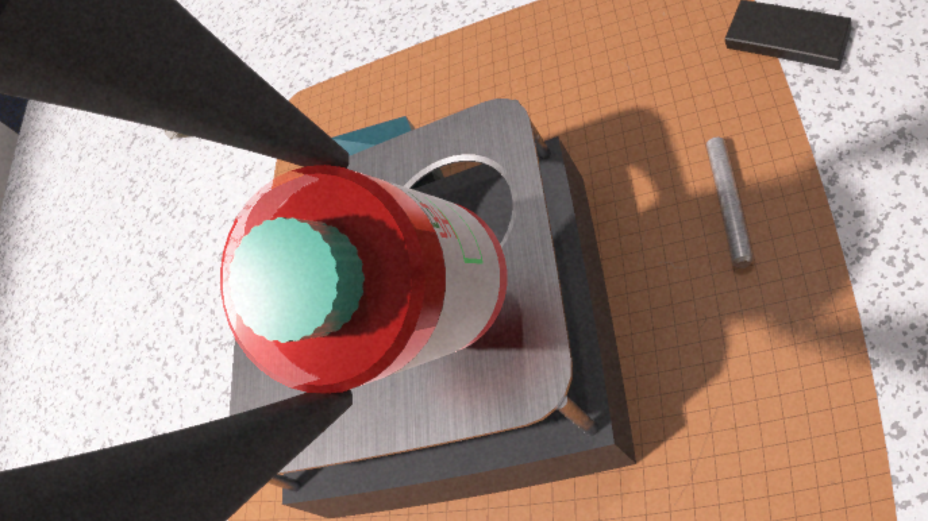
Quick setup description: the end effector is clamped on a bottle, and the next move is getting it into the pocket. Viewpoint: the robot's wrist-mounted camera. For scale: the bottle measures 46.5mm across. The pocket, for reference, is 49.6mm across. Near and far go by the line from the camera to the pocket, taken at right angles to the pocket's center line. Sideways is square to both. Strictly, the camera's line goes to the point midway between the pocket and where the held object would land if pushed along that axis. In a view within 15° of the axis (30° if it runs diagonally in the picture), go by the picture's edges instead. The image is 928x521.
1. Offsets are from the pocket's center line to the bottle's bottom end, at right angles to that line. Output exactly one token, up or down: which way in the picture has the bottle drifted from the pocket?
down

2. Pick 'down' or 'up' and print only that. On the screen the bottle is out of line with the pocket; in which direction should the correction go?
up

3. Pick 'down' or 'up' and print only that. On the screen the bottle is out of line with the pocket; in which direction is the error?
down

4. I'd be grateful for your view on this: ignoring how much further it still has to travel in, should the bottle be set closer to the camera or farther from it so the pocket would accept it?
farther

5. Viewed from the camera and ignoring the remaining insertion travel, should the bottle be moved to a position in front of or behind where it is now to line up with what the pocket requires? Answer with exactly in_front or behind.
behind

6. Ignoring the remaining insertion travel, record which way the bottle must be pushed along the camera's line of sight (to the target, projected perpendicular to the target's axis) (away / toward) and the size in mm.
Away, 32 mm

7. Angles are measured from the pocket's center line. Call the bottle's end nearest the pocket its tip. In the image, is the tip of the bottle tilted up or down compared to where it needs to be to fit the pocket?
up

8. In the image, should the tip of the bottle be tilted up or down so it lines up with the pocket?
down

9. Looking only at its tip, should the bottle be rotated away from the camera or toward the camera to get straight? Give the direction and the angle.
Toward the camera, 27°

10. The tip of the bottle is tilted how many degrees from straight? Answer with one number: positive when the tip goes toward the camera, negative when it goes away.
-27°
